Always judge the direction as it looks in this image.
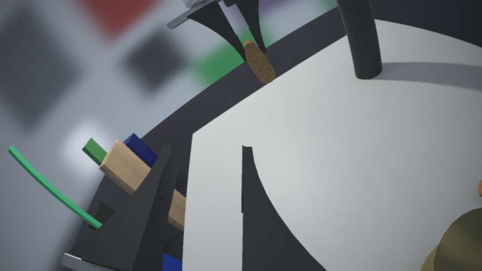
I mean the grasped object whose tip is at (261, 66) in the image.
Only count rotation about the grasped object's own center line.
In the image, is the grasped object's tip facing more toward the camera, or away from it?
Toward
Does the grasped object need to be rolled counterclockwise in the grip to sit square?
No
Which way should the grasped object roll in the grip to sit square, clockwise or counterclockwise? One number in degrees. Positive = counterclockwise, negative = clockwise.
-6.5
